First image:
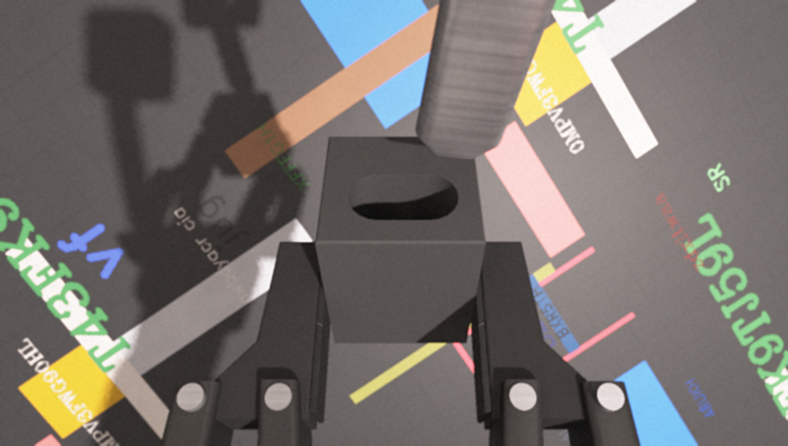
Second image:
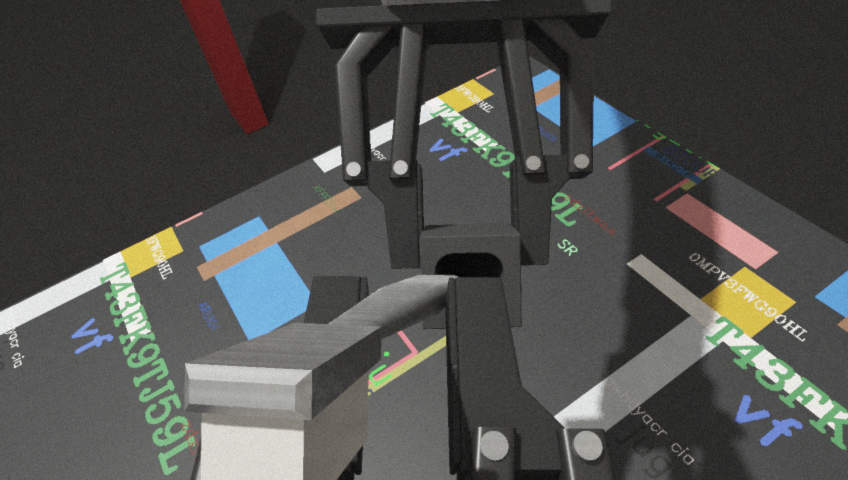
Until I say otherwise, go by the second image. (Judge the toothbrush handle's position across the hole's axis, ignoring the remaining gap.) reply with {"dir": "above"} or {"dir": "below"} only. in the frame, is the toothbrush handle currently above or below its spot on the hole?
{"dir": "below"}
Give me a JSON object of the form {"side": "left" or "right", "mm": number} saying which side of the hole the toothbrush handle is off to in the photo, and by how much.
{"side": "left", "mm": 8.6}
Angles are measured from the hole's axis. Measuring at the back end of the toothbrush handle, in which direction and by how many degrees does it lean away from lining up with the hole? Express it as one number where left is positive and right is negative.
+6°
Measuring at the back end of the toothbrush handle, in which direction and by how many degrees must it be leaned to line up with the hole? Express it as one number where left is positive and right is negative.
-6°
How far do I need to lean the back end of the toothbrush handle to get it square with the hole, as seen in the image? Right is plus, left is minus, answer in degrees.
6°
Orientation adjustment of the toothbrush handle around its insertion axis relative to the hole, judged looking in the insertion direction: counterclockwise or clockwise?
counterclockwise
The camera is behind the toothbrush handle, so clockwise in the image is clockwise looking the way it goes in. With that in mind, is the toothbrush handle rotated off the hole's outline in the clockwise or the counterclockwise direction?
It's rotated off in the clockwise direction.
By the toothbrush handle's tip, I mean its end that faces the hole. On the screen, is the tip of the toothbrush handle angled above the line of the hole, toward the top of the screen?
No
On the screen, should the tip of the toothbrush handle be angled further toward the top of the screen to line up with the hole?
Yes
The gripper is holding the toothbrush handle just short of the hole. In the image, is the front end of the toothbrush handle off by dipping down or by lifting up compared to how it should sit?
down
